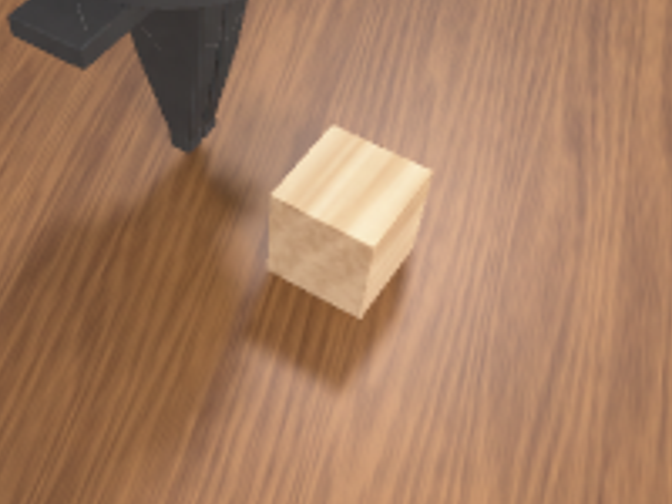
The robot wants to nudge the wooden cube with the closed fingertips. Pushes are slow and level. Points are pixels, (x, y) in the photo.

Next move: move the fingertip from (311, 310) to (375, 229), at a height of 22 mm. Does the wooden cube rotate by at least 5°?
Yes
